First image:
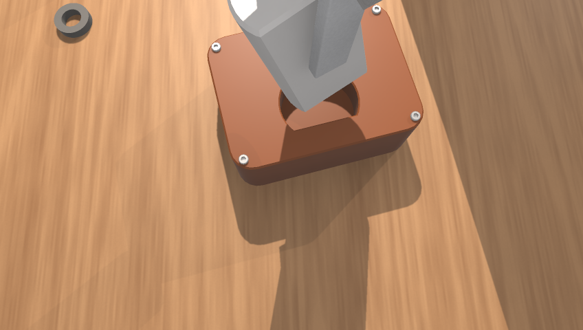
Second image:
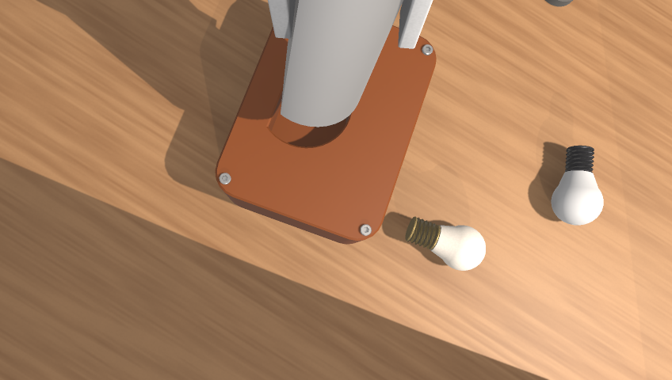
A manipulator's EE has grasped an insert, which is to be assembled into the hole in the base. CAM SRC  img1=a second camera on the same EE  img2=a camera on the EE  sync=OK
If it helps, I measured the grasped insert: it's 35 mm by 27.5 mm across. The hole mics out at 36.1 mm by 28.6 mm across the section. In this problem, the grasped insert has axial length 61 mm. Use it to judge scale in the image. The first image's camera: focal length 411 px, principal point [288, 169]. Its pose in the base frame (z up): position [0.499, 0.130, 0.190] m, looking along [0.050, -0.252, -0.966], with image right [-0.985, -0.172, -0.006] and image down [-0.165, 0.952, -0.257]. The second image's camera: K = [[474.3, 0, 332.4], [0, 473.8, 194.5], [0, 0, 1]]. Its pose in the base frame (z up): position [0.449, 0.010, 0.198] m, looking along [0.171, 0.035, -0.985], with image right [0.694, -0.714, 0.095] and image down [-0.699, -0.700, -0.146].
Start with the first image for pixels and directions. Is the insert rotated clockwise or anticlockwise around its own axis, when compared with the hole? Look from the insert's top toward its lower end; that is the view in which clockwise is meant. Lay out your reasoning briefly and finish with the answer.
Across its lower end, its midline runs from [289, 96] to [357, 52]
Matched to the hole, that would run from [286, 88] to [362, 60]
So it's rolled about 15° anticlockwise
Answer: anticlockwise
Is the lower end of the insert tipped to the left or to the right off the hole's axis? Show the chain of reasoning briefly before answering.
Lower end at [323, 74]
30 mm back along its center line: [309, 37]
If it were straight, that would be at [330, 31]
The difference has a component of 19.9 px to the left
At about 2.97 px/mm, that's 19.9 / 2.97 = 6.7 mm
Its top leans asin(6.7 / 30) = 13° that way, so its lower end points to the right
Answer: right
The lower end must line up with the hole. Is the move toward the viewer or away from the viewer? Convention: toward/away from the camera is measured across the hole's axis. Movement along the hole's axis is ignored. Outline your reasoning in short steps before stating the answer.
The first image: lower end at [323, 74], hole at [319, 101]
The second image: lower end at [312, 84], hole at [306, 102]
Let g be the gap along the axis, d the offset away from the first image's camera, and s the offset to the right in the first image
s ≈ 0.0 mm
In the first image it looks 10.8 mm out along the axis: 0.41 g + 0.91 d = 10.8
In the second image it looks 6.4 mm out along the axis: 0.33 g - 0.58 d - 0.75 s = 6.4
Solving: g = 22.5 mm, d = 1.7 mm
Answer: toward
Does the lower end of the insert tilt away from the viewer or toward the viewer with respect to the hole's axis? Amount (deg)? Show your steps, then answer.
Lower end at [323, 74]
30 mm back along its center line: [309, 37]
If it were straight, that would be at [330, 31]
The difference has a component of 6.6 px toward the viewer
At about 2.63 px/mm, that's 6.6 / 2.63 = 2.5 mm
Its top leans asin(2.5 / 30) = 5° that way, so its lower end points away from the viewer
Answer: away, 5 degrees
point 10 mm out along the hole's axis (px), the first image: [320, 91]
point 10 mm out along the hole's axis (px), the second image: [307, 93]
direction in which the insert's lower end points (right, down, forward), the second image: [-0.19, 0.36, 0.92]
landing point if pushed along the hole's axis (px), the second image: [309, 105]
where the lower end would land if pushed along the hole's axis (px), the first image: [319, 97]
